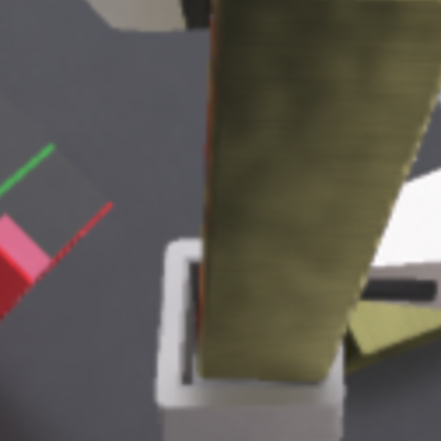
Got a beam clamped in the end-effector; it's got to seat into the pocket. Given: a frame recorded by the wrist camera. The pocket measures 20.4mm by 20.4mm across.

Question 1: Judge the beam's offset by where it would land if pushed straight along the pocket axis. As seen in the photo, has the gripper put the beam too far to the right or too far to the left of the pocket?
It has put it too far to the right.

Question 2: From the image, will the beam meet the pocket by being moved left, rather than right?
Yes

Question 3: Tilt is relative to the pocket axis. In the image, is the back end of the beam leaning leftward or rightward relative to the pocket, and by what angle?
Rightward, 4°

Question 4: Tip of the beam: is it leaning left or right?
Left.

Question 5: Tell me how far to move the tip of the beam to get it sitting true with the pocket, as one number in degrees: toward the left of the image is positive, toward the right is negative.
-4°

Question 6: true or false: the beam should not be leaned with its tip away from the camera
true

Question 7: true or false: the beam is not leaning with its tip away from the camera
false

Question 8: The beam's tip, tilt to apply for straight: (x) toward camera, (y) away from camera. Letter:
x
